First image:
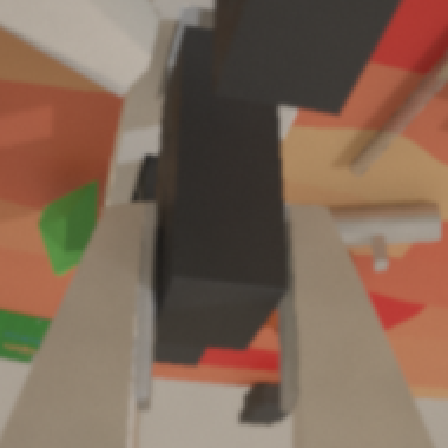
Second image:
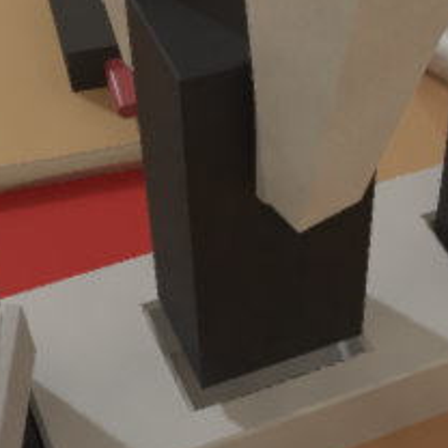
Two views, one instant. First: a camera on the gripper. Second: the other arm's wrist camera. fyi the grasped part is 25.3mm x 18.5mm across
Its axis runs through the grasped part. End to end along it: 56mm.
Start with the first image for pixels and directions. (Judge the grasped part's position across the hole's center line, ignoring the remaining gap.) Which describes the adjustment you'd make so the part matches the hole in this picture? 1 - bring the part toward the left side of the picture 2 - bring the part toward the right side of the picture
2

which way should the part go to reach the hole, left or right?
right

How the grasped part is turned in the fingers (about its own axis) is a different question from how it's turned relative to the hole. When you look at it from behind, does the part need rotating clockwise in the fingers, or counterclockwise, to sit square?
counterclockwise
